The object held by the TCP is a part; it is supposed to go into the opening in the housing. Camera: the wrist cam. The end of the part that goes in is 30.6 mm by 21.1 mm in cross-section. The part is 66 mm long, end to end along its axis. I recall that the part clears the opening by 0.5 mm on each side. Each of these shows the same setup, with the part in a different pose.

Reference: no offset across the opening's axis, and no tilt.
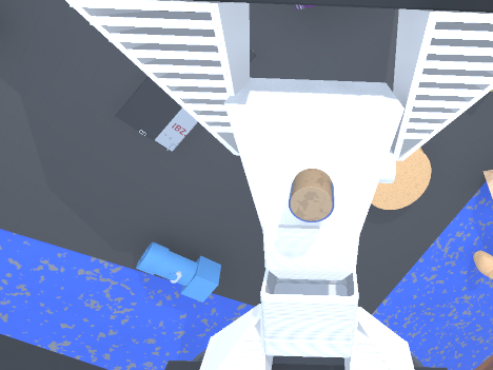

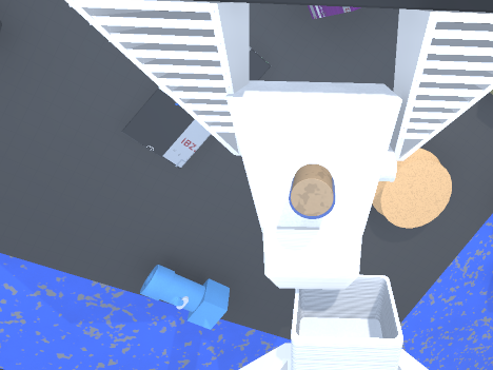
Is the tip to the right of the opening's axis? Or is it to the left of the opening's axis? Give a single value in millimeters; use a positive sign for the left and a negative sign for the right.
12
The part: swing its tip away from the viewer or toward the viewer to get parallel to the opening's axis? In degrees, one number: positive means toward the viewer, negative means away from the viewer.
-3.6
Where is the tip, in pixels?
(312, 270)
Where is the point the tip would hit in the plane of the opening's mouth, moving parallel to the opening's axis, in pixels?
(312, 279)

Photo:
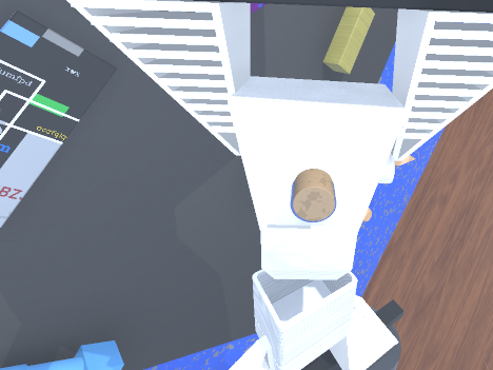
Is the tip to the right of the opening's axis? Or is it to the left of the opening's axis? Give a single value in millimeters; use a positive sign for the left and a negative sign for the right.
0
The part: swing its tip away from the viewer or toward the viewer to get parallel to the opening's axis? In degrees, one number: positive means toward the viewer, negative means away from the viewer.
-1.0
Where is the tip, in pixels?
(306, 260)
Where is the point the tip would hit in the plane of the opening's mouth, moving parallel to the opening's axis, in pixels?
(305, 277)

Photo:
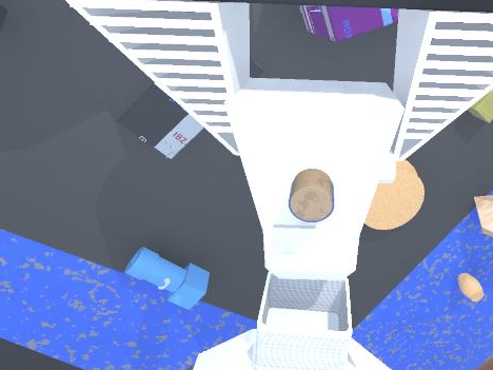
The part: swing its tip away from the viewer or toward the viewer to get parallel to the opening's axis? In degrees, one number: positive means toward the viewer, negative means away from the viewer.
0.6
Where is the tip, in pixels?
(311, 261)
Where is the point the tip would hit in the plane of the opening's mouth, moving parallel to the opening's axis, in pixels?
(306, 292)

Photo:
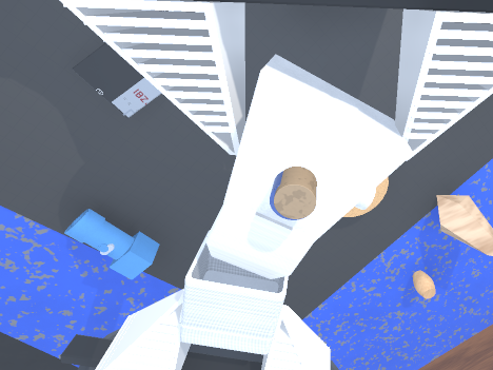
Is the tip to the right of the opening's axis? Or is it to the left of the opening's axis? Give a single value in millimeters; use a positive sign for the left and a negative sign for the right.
0
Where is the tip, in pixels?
(247, 250)
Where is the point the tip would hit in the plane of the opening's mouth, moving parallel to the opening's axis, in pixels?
(245, 260)

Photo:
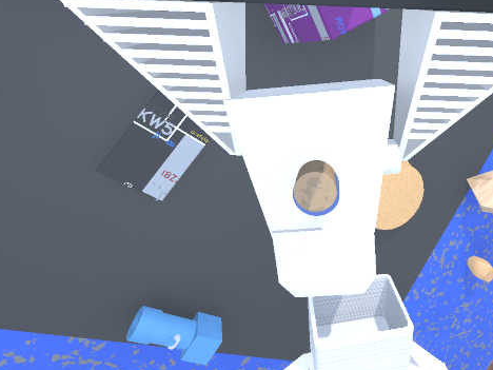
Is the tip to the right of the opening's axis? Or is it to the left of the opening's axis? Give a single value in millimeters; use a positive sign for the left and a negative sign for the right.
10
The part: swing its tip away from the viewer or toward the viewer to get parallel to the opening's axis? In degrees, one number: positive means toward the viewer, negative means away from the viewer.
-5.7
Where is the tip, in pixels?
(329, 277)
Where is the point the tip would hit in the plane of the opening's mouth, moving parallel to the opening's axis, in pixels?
(329, 308)

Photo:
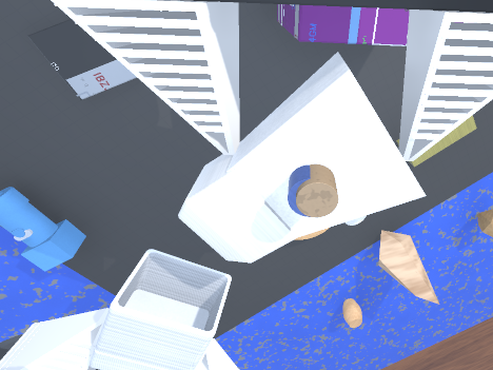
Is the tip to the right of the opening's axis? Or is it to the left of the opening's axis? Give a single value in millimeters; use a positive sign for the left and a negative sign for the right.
0
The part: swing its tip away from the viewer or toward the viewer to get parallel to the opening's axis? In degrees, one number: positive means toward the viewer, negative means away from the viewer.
-1.6
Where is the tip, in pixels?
(210, 222)
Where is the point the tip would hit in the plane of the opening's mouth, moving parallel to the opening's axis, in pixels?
(183, 279)

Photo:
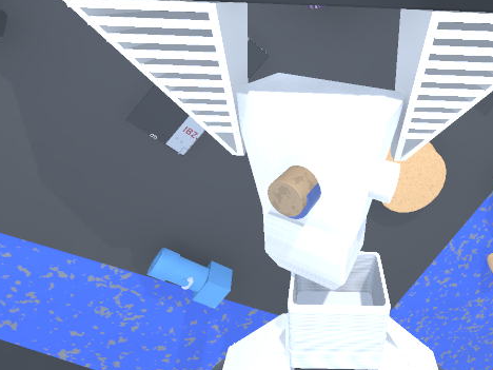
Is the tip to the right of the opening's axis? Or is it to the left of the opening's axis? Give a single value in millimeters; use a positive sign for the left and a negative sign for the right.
9
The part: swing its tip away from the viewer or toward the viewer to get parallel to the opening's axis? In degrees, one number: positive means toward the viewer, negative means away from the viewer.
0.2
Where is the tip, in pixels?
(314, 261)
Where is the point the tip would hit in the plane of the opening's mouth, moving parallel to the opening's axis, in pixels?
(314, 265)
